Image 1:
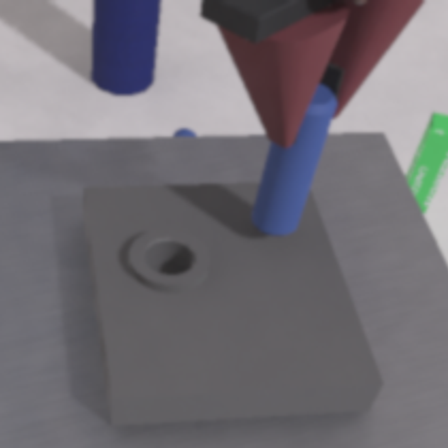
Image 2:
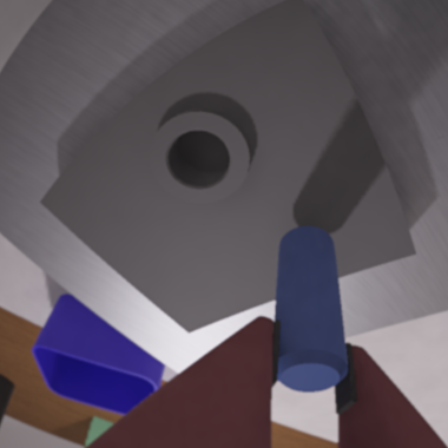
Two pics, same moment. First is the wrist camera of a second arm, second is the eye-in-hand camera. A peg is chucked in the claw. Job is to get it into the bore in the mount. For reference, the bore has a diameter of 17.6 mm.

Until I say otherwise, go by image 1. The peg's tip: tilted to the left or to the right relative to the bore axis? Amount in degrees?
Left, 1 deg
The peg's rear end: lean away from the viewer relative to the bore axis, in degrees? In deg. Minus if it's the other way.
2
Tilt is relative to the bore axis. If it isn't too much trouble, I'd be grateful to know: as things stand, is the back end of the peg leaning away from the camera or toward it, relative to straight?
Away
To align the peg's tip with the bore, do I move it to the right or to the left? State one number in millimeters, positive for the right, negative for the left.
-33.6
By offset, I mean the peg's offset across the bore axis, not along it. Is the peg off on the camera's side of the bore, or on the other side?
the other side
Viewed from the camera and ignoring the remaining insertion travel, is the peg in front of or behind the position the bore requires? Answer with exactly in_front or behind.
behind
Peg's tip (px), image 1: [273, 224]
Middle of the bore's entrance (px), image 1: [169, 256]
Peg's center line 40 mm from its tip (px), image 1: [305, 115]
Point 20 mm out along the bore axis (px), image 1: [176, 206]
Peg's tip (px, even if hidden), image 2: [306, 244]
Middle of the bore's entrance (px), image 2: [197, 160]
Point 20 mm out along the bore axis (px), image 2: [173, 193]
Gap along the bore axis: 1.7 mm
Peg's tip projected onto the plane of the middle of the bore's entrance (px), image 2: [306, 241]
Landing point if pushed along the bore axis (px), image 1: [272, 228]
